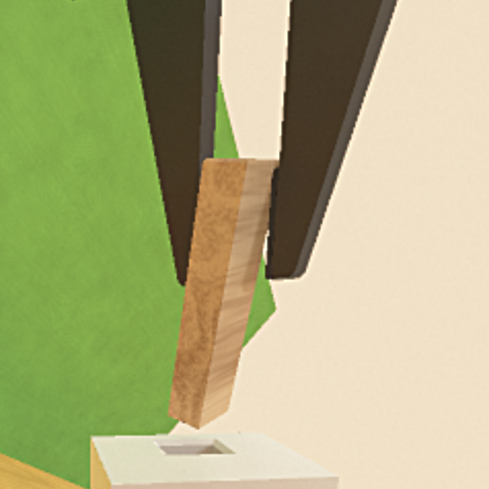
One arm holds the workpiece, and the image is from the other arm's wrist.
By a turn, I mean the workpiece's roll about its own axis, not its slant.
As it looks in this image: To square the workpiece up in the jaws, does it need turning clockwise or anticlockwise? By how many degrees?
Anticlockwise, 3°
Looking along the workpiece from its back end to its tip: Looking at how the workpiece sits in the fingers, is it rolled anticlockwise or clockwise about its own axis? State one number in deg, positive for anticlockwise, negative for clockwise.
-3
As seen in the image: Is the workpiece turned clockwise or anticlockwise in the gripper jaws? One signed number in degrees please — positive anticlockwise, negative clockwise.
-3
